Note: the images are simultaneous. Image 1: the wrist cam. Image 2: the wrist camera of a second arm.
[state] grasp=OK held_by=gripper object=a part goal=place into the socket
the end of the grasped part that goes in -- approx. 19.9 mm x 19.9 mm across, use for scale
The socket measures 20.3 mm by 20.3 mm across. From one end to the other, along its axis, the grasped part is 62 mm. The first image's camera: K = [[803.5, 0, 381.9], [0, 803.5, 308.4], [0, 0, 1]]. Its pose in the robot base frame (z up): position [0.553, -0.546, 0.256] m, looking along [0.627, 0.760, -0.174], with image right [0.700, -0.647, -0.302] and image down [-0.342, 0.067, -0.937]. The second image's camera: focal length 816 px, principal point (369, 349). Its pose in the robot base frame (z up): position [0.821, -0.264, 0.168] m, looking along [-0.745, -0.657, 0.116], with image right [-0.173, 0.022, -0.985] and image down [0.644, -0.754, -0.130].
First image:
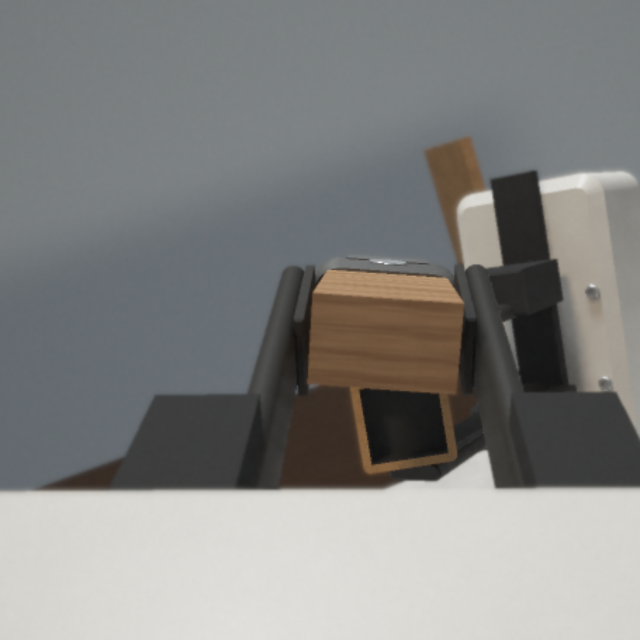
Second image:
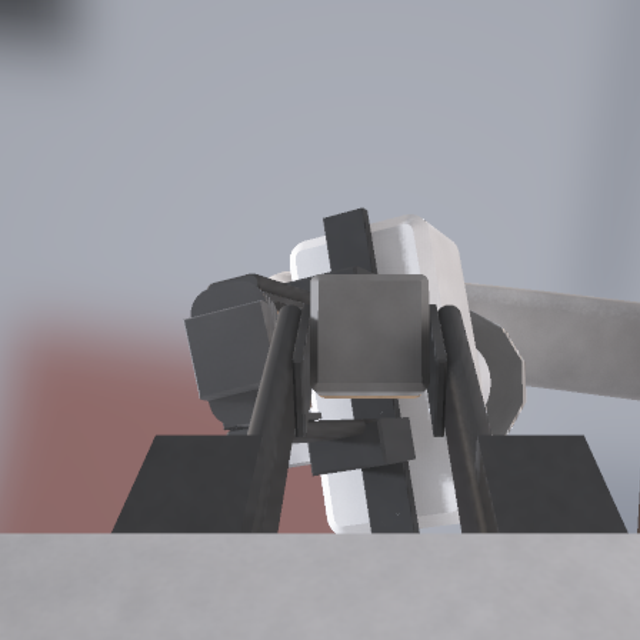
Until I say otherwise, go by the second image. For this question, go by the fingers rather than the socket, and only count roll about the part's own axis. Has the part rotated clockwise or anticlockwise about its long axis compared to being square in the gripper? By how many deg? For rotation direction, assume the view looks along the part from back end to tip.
4° clockwise

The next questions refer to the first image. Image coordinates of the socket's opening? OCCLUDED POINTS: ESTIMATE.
(403, 421)

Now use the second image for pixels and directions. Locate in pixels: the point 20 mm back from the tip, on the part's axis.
(248, 358)

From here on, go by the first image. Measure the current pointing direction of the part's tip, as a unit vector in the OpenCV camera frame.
[0.00, -0.15, 0.99]

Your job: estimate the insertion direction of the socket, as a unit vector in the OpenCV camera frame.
[0.02, -0.08, 1.00]

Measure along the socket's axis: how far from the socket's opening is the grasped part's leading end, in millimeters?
3 mm

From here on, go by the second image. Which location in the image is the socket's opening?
(369, 345)

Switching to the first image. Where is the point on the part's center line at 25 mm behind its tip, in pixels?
(384, 311)

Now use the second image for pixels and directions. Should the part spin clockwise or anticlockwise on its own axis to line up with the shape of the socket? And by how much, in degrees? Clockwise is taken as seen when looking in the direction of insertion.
13° anticlockwise

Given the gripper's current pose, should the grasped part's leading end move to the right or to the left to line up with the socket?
right

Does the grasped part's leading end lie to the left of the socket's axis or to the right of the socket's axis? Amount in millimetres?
33 mm left

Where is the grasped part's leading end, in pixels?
(230, 348)

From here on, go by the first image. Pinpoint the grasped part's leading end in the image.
(384, 295)

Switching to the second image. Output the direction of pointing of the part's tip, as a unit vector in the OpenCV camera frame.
[-0.07, -0.12, -0.99]

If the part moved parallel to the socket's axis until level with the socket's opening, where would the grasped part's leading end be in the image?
(228, 347)

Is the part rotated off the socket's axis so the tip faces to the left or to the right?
left

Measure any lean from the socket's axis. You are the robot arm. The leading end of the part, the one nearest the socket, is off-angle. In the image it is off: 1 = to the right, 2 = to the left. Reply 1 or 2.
2

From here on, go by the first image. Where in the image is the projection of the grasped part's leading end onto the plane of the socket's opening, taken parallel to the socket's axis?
(384, 295)

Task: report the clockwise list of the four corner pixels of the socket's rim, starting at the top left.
(358, 389), (436, 377), (448, 453), (371, 465)

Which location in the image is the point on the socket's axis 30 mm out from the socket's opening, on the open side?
(405, 451)
